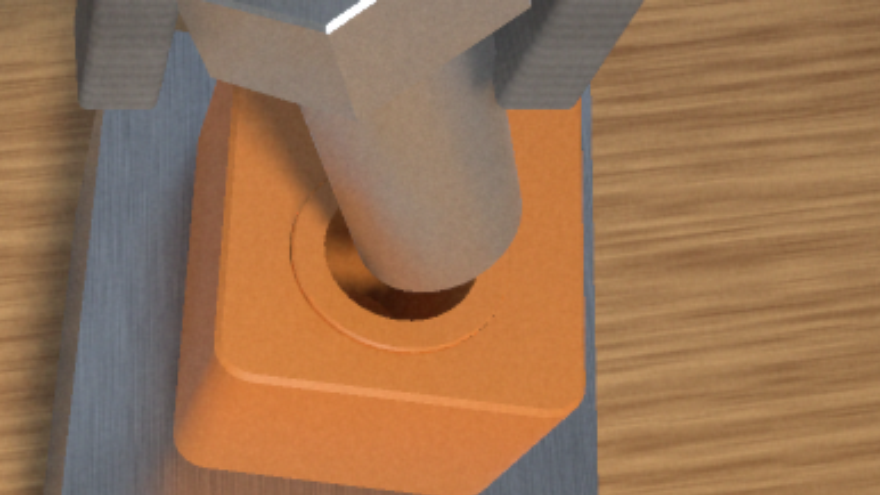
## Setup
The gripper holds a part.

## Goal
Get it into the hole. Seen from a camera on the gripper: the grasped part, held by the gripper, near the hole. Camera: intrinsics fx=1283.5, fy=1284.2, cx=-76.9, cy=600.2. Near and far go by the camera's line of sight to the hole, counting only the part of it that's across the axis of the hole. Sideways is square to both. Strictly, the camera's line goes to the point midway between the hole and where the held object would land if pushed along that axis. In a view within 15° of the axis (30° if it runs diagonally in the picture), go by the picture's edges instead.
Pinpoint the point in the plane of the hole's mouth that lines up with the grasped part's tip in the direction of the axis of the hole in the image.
[407, 263]
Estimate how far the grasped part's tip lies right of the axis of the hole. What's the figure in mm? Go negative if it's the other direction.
1.7
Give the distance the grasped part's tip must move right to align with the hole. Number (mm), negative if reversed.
-1.7
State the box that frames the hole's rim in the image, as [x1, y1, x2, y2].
[324, 185, 478, 321]
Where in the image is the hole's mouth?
[401, 252]
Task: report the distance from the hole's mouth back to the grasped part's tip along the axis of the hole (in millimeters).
11.6
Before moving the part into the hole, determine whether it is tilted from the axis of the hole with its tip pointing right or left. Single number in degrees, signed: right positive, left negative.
24
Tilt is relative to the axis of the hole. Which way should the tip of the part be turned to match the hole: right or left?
Left
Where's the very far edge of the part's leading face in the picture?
[471, 151]
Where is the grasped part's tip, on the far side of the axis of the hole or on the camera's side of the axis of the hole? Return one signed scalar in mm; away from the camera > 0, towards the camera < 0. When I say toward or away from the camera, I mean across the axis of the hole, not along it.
-1.3
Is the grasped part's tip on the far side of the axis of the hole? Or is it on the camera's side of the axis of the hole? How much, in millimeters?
1.3 mm to the camera's side
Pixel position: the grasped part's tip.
[436, 220]
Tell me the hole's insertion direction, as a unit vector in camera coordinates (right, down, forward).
[0.00, 0.29, 0.96]
